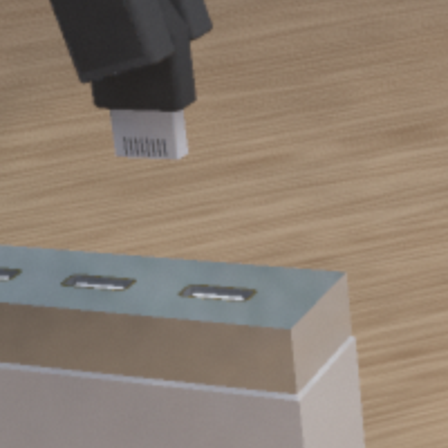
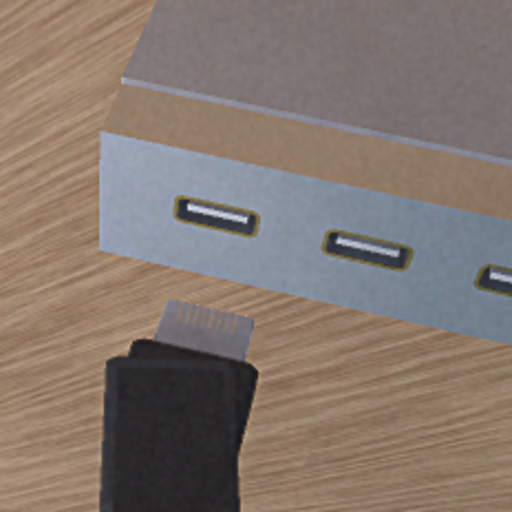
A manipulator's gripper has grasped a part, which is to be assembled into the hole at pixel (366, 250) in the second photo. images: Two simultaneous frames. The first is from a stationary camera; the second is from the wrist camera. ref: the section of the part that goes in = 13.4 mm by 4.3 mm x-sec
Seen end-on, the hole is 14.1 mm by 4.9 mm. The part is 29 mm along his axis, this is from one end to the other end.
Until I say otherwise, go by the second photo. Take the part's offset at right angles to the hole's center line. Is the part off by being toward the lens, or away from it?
Toward the lens, 9.2 mm.
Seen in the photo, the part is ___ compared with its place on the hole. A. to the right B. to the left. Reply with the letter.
B
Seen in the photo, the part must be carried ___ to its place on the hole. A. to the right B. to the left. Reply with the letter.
A
